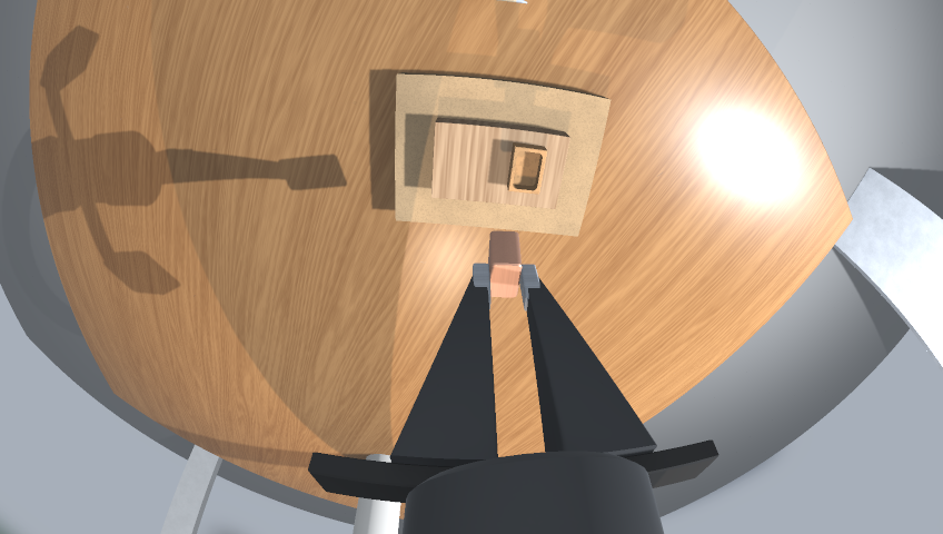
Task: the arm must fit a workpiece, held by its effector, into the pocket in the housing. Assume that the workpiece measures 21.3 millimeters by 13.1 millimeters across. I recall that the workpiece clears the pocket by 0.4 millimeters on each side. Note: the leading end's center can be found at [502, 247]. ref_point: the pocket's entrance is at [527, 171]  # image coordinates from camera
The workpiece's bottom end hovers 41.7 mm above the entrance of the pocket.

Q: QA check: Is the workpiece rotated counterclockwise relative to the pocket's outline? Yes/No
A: Yes
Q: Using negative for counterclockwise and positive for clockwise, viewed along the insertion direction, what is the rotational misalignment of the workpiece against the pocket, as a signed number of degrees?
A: -4.1°
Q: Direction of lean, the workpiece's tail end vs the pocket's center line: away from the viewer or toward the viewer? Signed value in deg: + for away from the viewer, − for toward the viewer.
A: 9.2
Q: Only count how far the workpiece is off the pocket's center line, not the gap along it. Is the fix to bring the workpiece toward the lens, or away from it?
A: Toward the lens, 18.5 mm.
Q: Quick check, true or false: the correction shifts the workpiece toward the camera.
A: True
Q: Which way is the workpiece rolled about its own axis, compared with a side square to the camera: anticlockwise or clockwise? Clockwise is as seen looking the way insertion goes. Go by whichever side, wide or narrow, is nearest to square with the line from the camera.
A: clockwise
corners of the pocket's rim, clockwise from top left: [517, 150], [543, 153], [536, 191], [512, 188]
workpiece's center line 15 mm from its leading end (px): [503, 270]
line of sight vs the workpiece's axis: 42.1°
